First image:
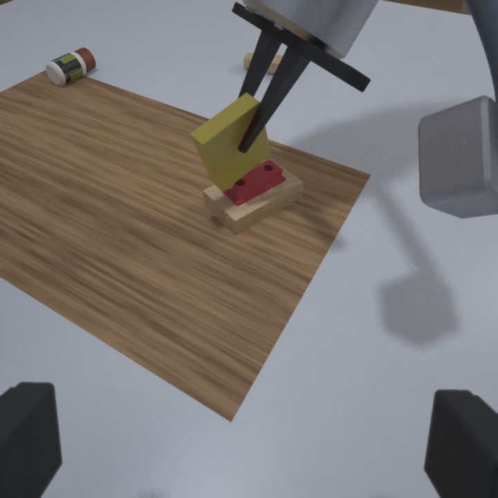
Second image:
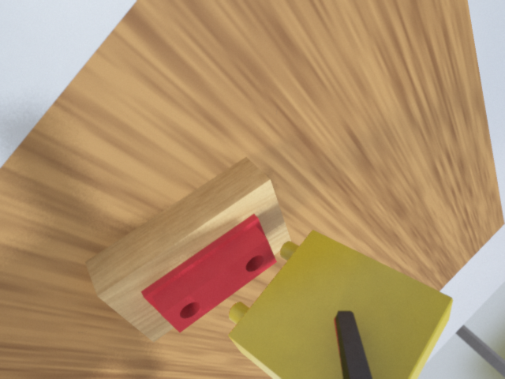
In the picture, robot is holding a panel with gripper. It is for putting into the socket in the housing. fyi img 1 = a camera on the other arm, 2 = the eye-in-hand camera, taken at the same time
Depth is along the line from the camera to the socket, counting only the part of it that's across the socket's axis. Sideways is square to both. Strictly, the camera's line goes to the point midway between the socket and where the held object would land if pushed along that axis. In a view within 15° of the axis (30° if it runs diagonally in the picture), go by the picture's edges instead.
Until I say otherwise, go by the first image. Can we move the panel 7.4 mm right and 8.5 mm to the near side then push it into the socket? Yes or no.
No. That move goes the wrong way. Tilt the panel's back end 12° right and 12° to the far side, pivoting on its leading end. Shift the panel 7.4 mm right and 8.5 mm to the far side. Then push it straight in.

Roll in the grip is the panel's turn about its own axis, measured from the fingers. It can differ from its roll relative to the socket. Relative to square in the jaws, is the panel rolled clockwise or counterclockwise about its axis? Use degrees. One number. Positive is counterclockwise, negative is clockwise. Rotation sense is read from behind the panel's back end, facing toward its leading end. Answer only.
12
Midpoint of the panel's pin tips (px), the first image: (243, 174)
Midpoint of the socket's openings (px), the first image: (254, 175)
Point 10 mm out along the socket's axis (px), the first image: (255, 163)
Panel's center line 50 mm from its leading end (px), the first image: (224, 117)
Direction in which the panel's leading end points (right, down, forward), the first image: [0.19, 0.46, 0.87]
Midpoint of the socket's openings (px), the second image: (223, 286)
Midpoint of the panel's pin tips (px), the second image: (260, 277)
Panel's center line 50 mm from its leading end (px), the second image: (414, 376)
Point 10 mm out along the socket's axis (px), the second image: (238, 309)
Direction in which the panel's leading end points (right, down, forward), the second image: [-0.73, -0.34, 0.59]
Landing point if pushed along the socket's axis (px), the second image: (249, 263)
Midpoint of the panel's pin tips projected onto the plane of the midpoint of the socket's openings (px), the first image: (243, 182)
